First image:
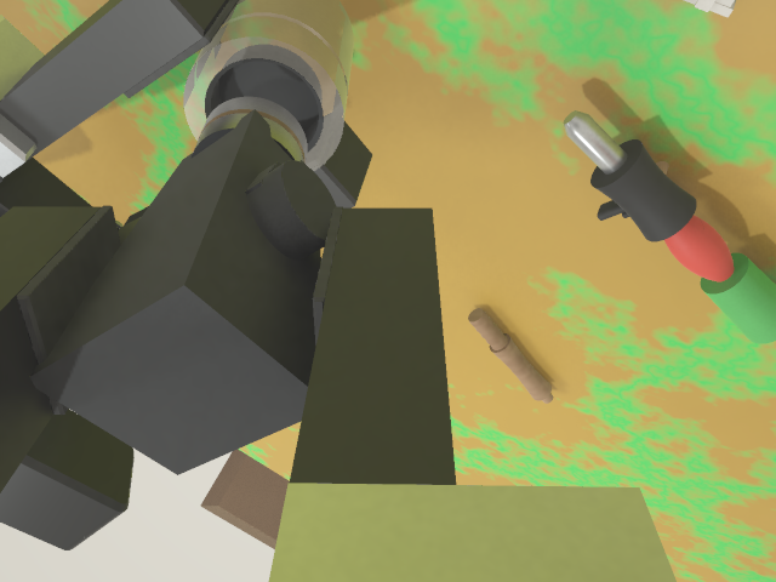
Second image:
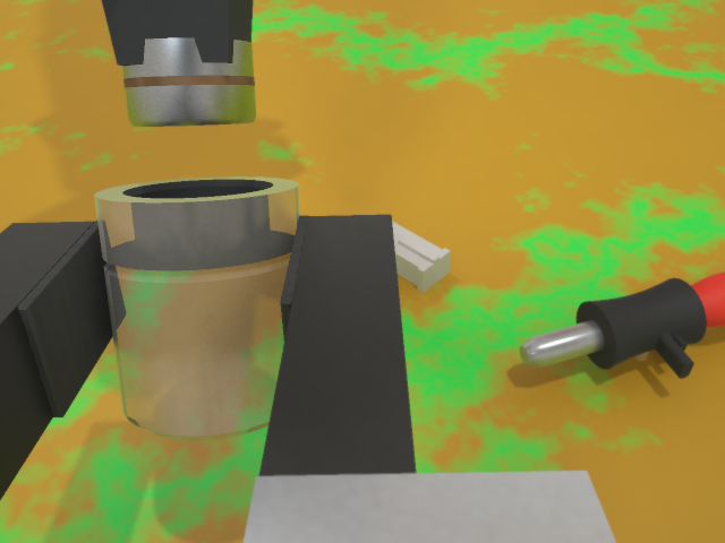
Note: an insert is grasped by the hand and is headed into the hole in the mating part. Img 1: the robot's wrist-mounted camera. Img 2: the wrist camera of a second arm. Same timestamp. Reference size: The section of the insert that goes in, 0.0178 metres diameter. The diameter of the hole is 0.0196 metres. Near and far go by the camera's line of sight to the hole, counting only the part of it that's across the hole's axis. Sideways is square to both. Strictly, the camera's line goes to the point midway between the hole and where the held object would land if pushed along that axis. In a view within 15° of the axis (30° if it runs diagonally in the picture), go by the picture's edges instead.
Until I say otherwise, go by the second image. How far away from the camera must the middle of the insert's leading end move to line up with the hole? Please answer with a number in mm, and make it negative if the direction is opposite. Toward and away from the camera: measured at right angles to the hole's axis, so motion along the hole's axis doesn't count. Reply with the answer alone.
0
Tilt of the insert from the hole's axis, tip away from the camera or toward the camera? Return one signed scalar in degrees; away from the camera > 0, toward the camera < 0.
0
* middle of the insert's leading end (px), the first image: (256, 141)
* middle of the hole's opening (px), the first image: (264, 115)
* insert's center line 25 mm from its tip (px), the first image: (229, 231)
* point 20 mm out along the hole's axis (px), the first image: (245, 177)
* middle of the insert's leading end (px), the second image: (194, 124)
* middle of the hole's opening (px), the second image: (200, 187)
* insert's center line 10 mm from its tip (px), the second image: (187, 50)
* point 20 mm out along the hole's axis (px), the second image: (187, 44)
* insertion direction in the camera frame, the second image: [0.02, 0.97, 0.25]
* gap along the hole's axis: 9 mm
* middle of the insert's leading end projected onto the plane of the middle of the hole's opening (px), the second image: (200, 187)
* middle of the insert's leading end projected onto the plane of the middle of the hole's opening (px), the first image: (264, 115)
